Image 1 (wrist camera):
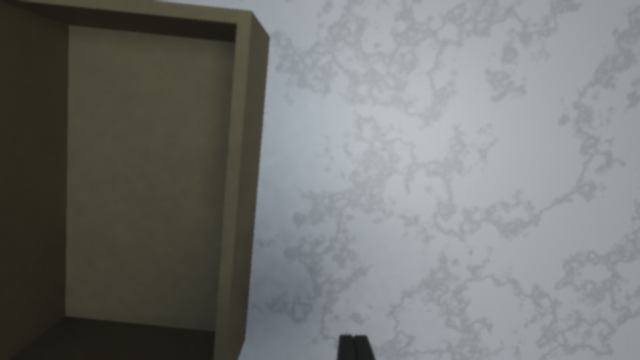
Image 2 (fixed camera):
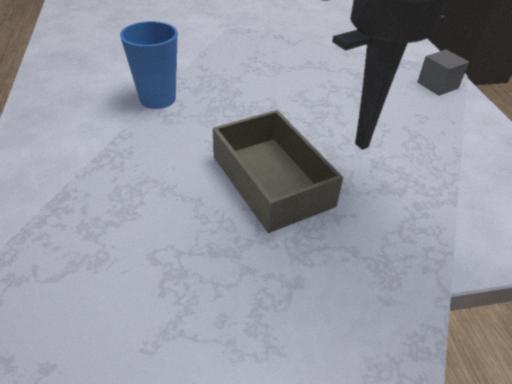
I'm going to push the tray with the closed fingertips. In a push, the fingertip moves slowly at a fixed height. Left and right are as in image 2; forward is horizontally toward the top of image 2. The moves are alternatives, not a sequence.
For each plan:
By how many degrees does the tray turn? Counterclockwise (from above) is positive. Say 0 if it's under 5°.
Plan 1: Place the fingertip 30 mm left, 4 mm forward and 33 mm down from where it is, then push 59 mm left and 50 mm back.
-42
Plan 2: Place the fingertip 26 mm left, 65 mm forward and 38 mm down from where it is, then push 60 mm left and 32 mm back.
15
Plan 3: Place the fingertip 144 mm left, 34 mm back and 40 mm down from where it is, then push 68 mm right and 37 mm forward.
0
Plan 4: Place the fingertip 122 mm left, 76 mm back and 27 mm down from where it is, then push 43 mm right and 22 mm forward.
19
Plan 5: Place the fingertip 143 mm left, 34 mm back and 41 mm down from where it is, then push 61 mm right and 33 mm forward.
0
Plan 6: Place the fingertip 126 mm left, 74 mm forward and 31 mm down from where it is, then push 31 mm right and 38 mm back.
-6
